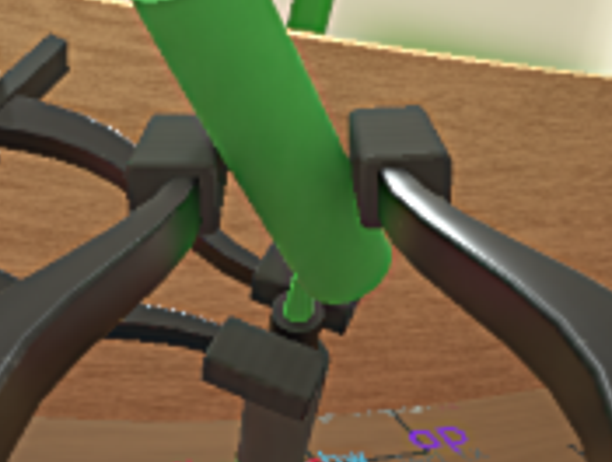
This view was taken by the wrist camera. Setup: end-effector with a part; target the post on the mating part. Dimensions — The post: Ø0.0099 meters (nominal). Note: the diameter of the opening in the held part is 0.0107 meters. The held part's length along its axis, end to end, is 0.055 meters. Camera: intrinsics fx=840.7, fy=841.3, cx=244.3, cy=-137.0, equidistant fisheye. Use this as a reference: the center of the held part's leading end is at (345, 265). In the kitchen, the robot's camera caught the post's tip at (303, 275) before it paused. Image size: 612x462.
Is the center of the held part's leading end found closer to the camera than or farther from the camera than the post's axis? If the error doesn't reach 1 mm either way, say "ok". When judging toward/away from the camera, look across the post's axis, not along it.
Closer

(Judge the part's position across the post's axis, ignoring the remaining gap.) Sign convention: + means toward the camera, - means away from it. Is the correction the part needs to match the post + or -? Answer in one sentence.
The correction is -.

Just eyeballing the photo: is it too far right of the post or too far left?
It's too far right.

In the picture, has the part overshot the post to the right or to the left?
It has overshot to the right.

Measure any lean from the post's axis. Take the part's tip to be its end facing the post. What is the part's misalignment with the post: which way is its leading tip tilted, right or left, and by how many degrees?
Right, 25 degrees

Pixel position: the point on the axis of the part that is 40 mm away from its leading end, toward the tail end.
(237, 66)

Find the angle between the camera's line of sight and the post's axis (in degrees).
37°

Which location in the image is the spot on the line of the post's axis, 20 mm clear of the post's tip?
(316, 195)

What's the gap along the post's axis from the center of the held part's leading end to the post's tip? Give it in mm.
13.9 mm

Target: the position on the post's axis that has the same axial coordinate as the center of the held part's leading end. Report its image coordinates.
(312, 221)

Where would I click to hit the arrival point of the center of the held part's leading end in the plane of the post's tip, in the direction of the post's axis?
(333, 317)
